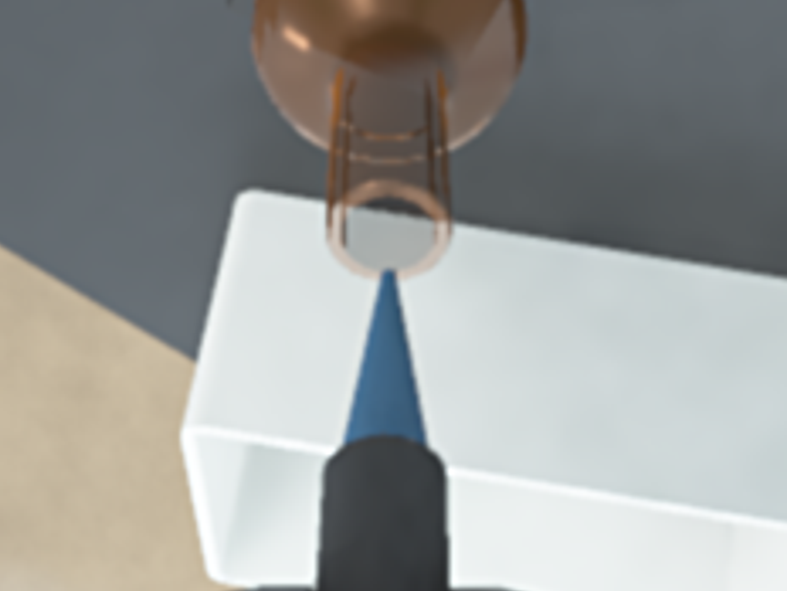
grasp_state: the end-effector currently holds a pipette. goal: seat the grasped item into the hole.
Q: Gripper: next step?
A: It's lined up and straight, so push it straight in.
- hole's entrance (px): [388, 235]
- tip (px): [388, 275]
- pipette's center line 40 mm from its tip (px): [383, 545]
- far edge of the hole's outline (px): [388, 272]
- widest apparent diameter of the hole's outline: 96 px
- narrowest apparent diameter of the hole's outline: 76 px
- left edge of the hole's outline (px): [340, 235]
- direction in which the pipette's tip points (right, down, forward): [0.03, -0.77, 0.64]
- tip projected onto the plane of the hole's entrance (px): [388, 233]
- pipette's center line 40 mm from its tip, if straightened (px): [387, 546]
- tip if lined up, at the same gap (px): [388, 276]
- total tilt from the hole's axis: 1°
